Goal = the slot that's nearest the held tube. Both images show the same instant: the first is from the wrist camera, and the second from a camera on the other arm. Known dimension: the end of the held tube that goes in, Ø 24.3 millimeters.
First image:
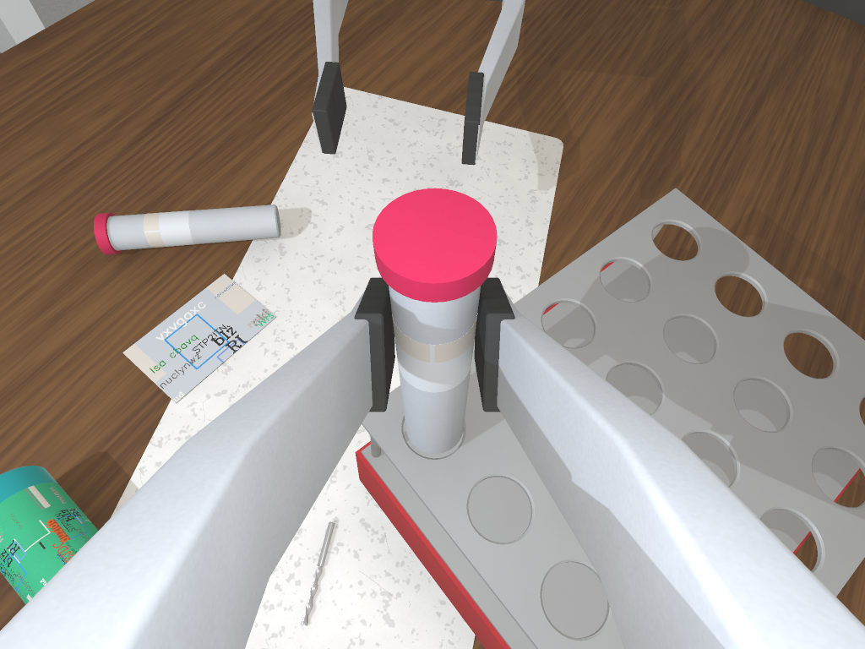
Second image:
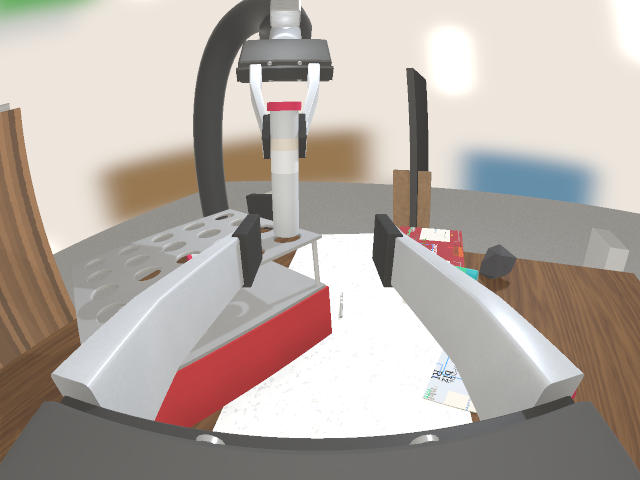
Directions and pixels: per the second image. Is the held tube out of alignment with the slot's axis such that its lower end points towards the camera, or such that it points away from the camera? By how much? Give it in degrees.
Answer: 4° away

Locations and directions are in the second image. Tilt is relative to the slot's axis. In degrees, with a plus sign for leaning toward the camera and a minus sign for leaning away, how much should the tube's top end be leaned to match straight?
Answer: -4°

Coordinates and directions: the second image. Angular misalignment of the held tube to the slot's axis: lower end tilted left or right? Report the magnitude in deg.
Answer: 5° left

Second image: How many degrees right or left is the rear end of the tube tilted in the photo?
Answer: 5° right.
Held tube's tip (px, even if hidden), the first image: (434, 427)
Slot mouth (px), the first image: (434, 427)
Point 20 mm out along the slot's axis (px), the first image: (438, 411)
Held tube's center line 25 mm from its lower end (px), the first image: (434, 402)
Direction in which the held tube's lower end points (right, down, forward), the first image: [0.00, 0.52, 0.85]
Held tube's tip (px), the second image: (286, 233)
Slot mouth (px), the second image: (286, 237)
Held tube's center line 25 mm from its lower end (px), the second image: (285, 208)
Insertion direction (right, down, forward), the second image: [0.08, 0.92, 0.39]
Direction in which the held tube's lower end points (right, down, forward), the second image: [-0.01, 0.90, 0.43]
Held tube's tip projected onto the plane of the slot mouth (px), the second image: (286, 236)
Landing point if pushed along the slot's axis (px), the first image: (434, 429)

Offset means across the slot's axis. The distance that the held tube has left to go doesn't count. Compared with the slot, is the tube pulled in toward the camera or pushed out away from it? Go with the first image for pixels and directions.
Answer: Pulled in

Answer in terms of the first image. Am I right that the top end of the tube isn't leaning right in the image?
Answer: Yes

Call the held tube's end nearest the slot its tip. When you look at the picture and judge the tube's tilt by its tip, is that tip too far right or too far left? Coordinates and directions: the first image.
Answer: The tip is too far right.

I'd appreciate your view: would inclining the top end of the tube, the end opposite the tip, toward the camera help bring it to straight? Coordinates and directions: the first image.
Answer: Yes
